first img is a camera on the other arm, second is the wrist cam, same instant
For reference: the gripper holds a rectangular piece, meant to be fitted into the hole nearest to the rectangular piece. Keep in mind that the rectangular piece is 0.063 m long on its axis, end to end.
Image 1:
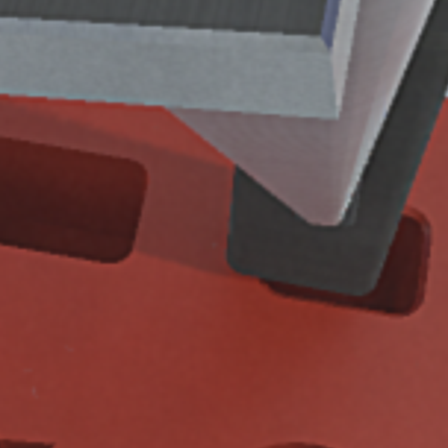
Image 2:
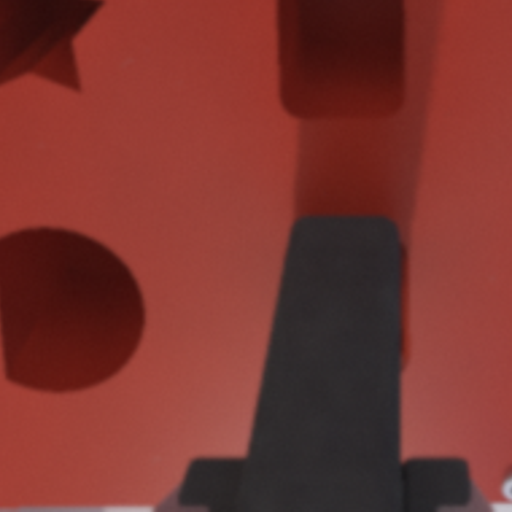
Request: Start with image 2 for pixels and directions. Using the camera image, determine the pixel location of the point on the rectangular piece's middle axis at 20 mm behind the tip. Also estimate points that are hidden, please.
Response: [336, 380]

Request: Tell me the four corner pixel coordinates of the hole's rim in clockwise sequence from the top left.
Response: [289, 240], [402, 238], [404, 374], [294, 375]

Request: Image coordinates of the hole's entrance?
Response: [347, 308]

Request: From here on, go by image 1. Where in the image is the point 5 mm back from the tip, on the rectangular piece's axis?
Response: [309, 224]

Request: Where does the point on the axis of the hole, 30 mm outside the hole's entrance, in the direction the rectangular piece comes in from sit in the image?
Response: [377, 146]

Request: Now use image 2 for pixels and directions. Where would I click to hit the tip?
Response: [345, 278]

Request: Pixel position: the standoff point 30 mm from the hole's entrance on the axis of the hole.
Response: [335, 481]

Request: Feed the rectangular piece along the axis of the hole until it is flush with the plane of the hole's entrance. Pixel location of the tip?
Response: [345, 272]

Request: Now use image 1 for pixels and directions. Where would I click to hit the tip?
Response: [305, 240]

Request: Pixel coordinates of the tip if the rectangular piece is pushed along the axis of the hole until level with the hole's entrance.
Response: [304, 244]

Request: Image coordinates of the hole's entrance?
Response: [344, 250]

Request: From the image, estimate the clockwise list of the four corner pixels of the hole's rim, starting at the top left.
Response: [277, 188], [428, 214], [415, 315], [259, 287]

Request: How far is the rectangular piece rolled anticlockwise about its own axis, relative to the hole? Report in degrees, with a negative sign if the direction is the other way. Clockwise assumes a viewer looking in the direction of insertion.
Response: -0.7

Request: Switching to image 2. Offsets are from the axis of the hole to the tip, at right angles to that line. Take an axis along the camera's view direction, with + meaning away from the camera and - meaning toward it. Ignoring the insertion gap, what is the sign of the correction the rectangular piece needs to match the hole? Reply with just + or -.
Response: +
